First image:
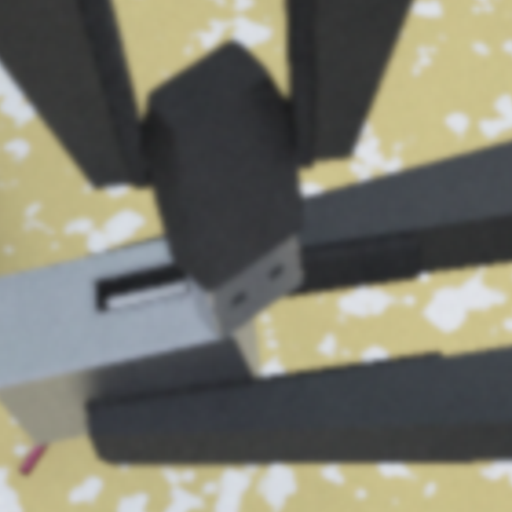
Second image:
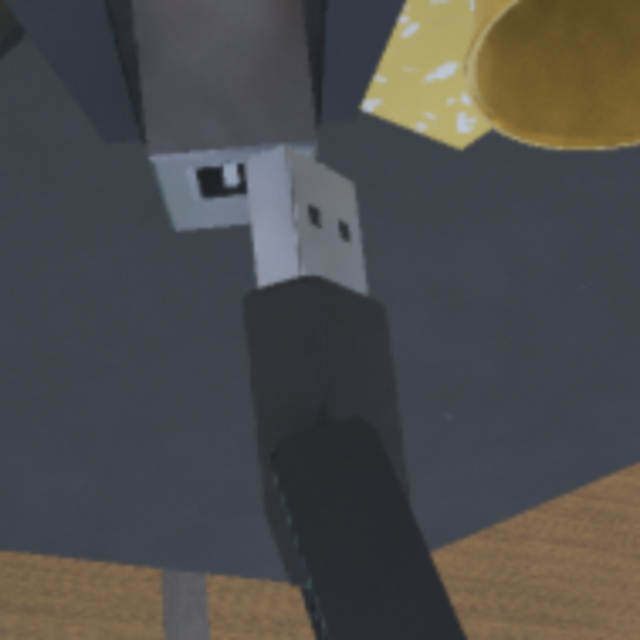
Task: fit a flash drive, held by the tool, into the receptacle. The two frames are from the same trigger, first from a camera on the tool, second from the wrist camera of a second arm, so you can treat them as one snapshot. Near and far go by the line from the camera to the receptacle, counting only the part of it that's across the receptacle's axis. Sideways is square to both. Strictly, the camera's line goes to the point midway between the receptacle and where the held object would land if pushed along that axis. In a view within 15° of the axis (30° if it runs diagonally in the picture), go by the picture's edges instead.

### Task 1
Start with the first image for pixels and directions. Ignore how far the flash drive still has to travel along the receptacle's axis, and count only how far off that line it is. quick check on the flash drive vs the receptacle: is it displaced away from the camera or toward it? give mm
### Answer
toward the camera, 10.7 mm
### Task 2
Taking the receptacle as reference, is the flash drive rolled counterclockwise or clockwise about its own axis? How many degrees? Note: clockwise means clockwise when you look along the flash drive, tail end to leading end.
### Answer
31 degrees counterclockwise
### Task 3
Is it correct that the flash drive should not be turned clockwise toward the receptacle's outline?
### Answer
No
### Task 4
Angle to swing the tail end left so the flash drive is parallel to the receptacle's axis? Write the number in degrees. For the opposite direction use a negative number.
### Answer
7
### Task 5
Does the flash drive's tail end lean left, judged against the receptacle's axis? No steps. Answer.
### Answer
No
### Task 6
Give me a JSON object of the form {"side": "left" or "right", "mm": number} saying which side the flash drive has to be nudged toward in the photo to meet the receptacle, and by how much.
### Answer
{"side": "left", "mm": 10.1}
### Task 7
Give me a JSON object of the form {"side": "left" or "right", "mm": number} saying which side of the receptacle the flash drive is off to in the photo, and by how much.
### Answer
{"side": "right", "mm": 10.1}
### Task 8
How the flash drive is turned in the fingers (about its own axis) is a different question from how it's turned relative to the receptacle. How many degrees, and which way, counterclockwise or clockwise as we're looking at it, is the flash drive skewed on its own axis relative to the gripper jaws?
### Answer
31 degrees counterclockwise
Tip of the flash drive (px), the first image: (250, 300)
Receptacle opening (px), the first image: (144, 285)
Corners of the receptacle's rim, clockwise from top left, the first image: (93, 280), (192, 257), (196, 291), (96, 313)
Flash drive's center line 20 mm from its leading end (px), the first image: (229, 194)
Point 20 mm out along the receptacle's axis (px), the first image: (87, 187)
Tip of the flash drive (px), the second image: (300, 169)
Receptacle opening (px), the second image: (222, 181)
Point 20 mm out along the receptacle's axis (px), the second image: (244, 384)
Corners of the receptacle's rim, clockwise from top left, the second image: (194, 167), (245, 162), (247, 194), (201, 199)
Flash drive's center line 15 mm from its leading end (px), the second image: (319, 332)
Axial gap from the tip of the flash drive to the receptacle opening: 2.9 mm
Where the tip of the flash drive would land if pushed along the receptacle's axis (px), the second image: (297, 138)
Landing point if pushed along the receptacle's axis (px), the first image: (256, 313)
